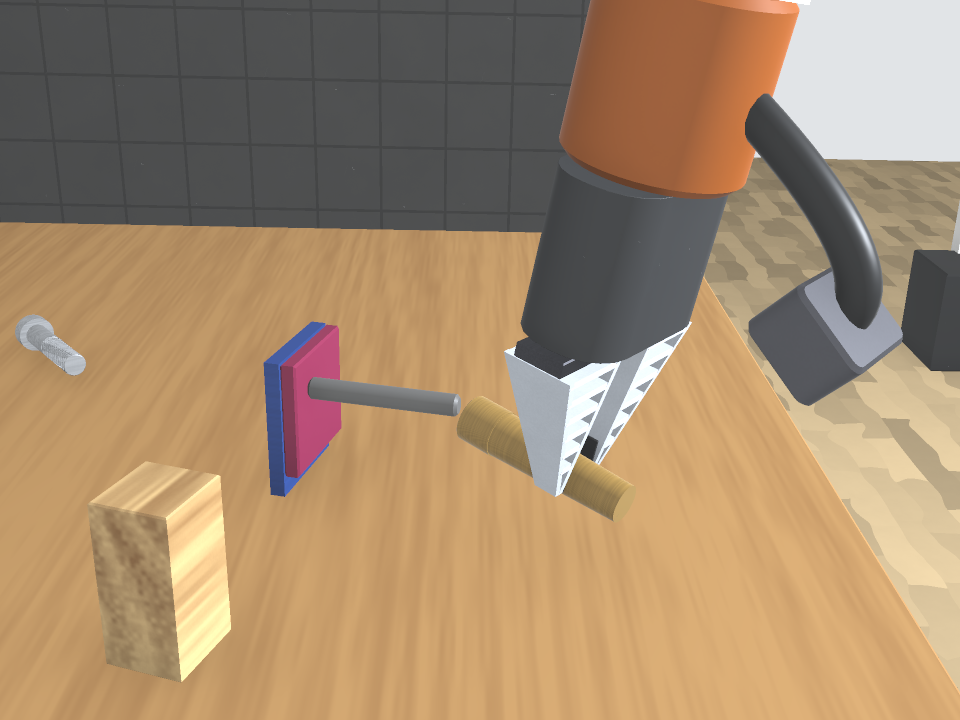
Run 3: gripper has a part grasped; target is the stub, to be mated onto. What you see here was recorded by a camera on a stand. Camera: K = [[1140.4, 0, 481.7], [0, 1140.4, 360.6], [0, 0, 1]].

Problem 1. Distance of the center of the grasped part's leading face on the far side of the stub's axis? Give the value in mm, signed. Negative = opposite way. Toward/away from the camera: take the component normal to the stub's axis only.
-7.6

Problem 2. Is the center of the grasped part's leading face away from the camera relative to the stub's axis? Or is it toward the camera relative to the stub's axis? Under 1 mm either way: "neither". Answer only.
toward

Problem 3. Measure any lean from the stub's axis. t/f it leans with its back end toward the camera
true

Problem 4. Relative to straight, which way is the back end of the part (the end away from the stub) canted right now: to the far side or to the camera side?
Camera side

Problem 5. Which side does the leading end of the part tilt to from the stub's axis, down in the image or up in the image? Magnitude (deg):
up, 20 degrees

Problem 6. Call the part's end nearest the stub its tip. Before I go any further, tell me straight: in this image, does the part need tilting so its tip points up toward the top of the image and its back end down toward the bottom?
No

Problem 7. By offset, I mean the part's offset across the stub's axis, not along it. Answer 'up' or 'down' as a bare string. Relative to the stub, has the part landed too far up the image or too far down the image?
down

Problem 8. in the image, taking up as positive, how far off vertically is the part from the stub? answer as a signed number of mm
-4.1 mm
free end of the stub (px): [459, 405]
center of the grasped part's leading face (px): [471, 417]
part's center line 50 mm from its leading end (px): [573, 474]
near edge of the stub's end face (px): [457, 405]
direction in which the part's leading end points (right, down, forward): [-0.78, -0.42, 0.47]
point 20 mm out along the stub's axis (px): [506, 411]
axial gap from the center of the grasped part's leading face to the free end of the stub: 7.5 mm
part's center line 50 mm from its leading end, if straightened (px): [594, 432]
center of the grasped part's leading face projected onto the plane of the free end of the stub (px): [453, 415]
